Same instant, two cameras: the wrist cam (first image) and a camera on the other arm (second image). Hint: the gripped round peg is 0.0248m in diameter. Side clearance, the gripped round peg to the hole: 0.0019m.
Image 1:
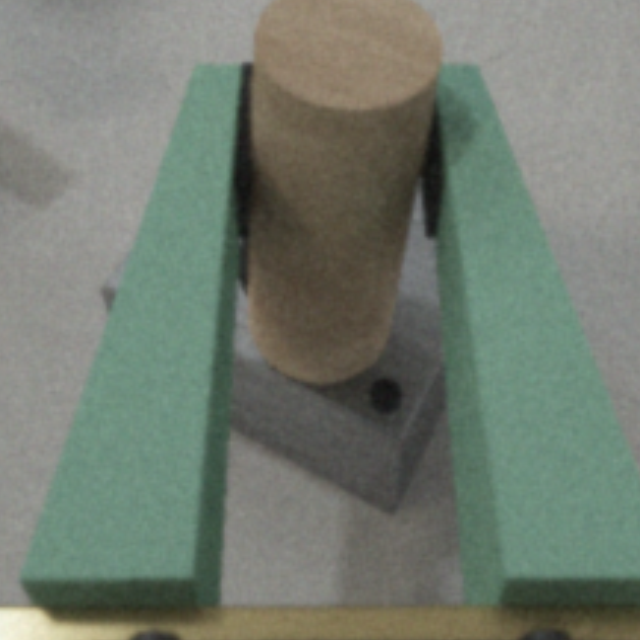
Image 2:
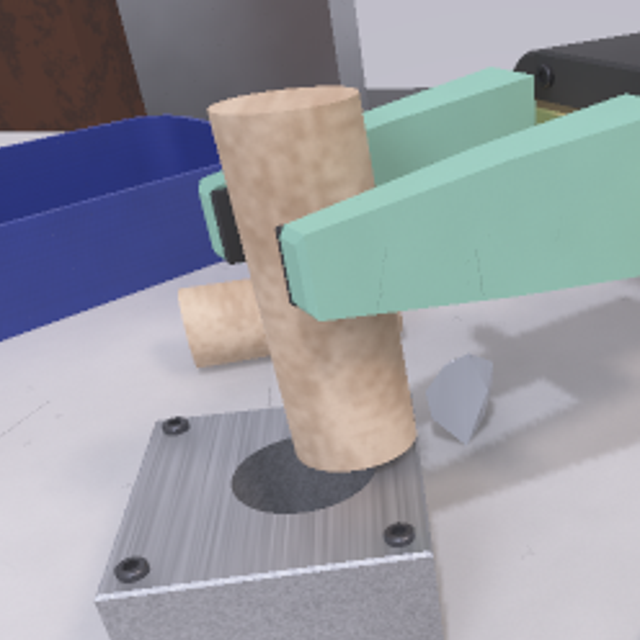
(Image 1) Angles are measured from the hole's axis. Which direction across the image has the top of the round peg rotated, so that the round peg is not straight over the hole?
Right
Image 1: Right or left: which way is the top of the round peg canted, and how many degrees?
Right, 3 degrees
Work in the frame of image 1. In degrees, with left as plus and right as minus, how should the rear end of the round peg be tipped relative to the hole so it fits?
+3°
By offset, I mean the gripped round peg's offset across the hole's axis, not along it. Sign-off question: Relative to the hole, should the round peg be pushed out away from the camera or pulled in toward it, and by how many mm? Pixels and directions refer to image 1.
Out away from the camera, 12.6 mm
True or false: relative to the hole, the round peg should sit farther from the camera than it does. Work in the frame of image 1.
True
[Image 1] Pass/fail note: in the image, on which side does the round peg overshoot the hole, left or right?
Right
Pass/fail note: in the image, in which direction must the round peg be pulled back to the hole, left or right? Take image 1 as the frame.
Left
